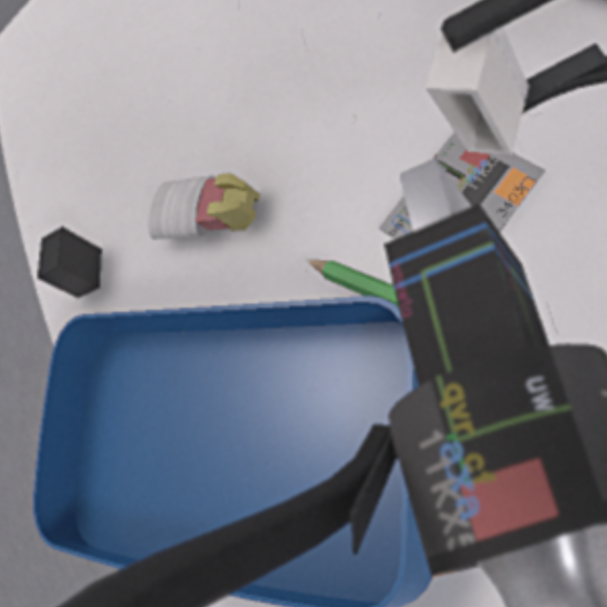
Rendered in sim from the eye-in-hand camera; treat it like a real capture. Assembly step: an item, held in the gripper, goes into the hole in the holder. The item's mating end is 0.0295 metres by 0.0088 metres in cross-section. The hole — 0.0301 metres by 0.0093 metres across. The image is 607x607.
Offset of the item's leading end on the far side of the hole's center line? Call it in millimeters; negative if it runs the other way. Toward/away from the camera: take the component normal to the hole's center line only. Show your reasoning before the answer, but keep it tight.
Tip at (441, 195), hole at (471, 123)
Gap along the axis ≈ 25.2 mm
Pushed straight in, it lands at (466, 100)
Its miss has a component of 21.3 px towards the camera
Scale that way ≈ 1.79 px/mm
Offset = 21.3 / 1.79 = 11.9 mm
Answer: -11.9
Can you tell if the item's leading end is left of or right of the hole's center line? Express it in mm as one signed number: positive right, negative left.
-2.7
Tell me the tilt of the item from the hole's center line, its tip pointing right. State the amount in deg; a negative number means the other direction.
-25
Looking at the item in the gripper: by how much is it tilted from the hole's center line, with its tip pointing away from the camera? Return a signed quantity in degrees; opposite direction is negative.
18
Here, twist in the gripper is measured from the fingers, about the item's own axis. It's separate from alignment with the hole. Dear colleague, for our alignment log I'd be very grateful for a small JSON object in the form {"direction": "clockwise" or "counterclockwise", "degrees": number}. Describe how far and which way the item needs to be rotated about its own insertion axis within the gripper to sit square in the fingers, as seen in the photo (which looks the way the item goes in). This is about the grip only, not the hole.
{"direction": "clockwise", "degrees": 18}
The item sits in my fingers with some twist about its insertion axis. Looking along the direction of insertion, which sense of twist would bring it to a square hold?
Clockwise
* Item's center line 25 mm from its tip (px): (469, 291)
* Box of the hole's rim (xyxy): [435, 92, 503, 151]
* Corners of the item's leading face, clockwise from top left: (400, 173), (435, 157), (477, 214), (446, 227)
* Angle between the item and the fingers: 58°
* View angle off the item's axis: 57°
